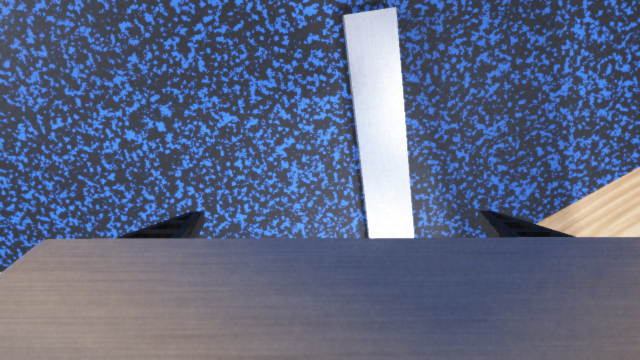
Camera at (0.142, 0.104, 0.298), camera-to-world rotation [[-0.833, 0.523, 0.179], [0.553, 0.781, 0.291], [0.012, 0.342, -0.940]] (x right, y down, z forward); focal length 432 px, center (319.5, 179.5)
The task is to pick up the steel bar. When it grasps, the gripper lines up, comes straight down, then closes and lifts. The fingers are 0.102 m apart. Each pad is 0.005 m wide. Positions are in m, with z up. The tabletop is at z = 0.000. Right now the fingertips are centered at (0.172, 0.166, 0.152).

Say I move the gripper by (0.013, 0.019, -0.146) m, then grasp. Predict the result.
A finger hits the steel bar on the way in.
